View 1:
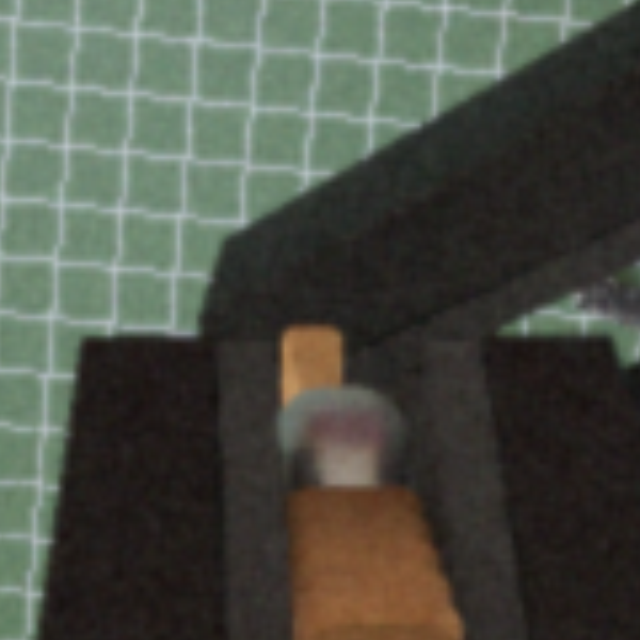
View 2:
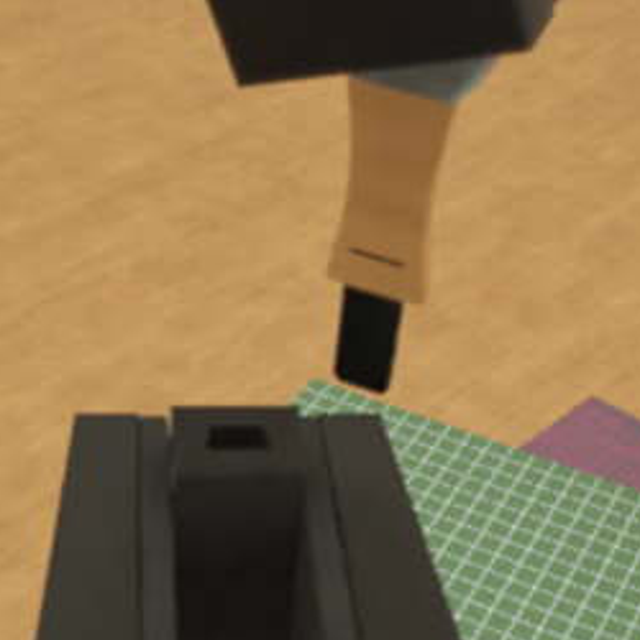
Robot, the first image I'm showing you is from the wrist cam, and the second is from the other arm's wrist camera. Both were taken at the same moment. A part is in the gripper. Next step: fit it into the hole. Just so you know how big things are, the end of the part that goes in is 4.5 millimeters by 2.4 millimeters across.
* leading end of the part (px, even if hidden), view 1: [301, 361]
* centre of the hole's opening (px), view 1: [450, 478]
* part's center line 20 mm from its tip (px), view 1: [324, 467]
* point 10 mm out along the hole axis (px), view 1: [471, 533]
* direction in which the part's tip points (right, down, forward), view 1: [-0.09, -0.25, 0.96]
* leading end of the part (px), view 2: [364, 381]
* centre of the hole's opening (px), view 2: [237, 436]
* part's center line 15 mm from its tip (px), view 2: [387, 214]
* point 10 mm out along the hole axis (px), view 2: [244, 329]
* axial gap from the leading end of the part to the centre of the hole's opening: 2 mm
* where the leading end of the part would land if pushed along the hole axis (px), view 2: [361, 401]
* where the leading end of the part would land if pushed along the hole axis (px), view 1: [299, 351]

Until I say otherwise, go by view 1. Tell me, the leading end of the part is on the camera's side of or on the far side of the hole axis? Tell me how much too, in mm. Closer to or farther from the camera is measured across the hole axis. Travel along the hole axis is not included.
9 mm to the camera's side

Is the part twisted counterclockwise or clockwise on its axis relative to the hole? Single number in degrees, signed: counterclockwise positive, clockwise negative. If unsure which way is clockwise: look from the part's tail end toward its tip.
-28

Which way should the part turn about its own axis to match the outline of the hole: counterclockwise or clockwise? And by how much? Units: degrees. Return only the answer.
28° counterclockwise

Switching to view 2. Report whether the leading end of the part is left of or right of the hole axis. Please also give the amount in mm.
9 mm right

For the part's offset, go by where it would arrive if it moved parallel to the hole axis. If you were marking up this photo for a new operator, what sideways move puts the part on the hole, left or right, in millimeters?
Left, 9 mm
